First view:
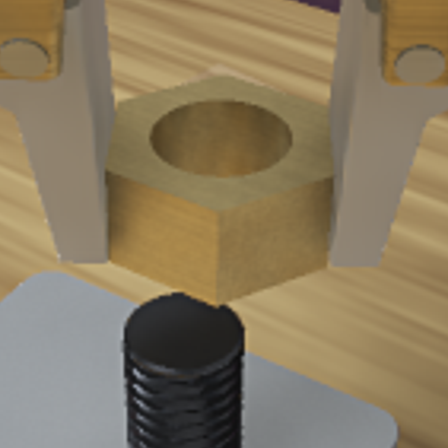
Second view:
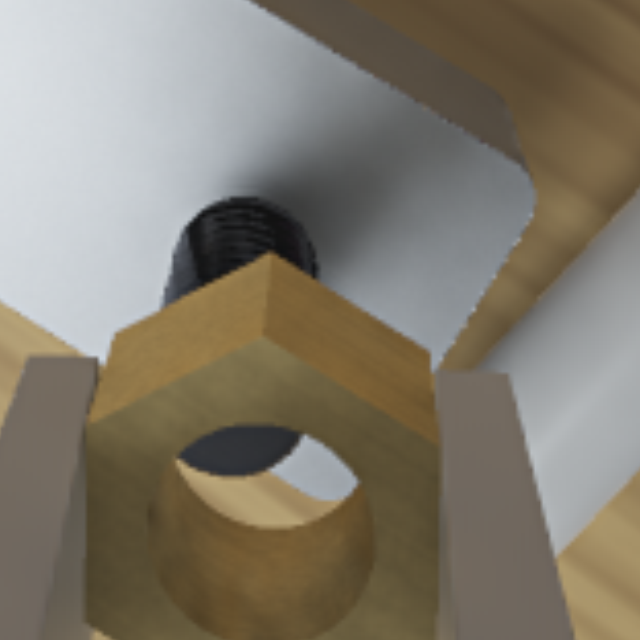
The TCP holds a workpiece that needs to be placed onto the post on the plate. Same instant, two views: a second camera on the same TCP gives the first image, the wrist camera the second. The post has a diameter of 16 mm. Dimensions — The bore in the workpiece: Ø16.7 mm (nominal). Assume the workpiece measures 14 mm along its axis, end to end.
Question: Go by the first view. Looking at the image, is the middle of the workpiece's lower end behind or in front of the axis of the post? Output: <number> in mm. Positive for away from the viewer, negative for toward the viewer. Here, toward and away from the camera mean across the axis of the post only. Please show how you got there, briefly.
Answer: The first view: leading end at (220, 229), post at (183, 329)
The second view: leading end at (269, 428), post at (227, 398)
Let g be the gap along the axis, d the offset away from the first view's camera, and s the offset to the right in the first view
s ≈ 4.5 mm
In the first view it looks 12.2 mm out along the axis: 0.74 g + 0.68 d - 0.01 s = 12.2
In the second view it looks 1.6 mm out along the axis: 0.5 g - 0.86 d - 0.14 s = 1.6
Solving: g = 12.3 mm, d = 4.6 mm
=> 4.6
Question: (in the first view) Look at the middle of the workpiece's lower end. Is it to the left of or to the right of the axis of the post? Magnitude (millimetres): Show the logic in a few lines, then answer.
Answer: Leading end at (220, 229), post at (183, 329)
Gap along the axis ≈ 12.5 mm
Pushed straight on, it lands at (218, 305)
Its miss has a component of 35.2 px to the right
Scale that way ≈ 7.79 px/mm
Offset = 35.2 / 7.79 = 4.5 mm
=> Right, 4.5 mm
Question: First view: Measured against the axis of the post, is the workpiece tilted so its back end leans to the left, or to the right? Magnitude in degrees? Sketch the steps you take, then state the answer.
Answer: Leading end at (220, 229)
10 mm back along its center line: (220, 162)
If it were straight, that would be at (220, 162)
The difference has a component of 0.0 px to the left
At about 8.43 px/mm, that's 0.0 / 8.43 = 0.0 mm
Its back end leans asin(0.0 / 10) = 0° that way
=> 0°
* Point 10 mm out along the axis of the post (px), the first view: (183, 268)
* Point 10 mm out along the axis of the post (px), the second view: (218, 464)
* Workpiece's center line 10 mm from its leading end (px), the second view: (262, 505)
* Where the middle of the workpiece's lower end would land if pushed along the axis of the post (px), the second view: (276, 349)
